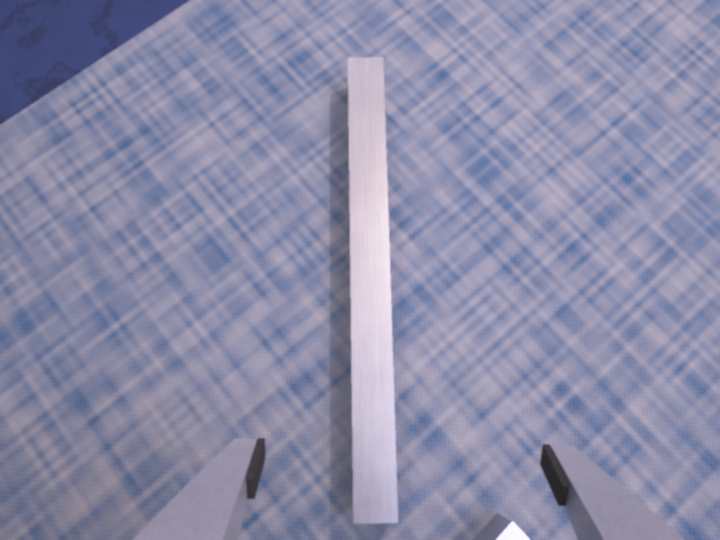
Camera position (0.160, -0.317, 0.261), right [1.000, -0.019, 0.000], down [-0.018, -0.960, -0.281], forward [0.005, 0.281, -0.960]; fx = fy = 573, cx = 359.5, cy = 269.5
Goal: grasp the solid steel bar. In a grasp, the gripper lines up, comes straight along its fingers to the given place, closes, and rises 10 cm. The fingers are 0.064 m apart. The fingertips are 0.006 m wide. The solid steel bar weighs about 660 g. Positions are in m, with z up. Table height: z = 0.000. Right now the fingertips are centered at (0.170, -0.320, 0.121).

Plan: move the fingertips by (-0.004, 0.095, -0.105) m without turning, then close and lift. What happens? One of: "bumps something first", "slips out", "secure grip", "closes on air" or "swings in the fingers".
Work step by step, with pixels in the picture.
Open fingertips: (299, 224) and (439, 227)
Their height above the table: 0.016 m
Way in: clear.
The fingers overlap it by 0.011 m from their tips.
Width at the pads: 0.016 m
Once gripped, the pads press on it head-on.
Weight: about 660 g
Center of mass: (369, 270)
The pads can hold that.
Answer: secure grip

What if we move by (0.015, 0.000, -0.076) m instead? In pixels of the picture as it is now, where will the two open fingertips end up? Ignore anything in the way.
(340, 443) and (518, 447)

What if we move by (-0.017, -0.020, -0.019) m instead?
(209, 530) and (461, 536)
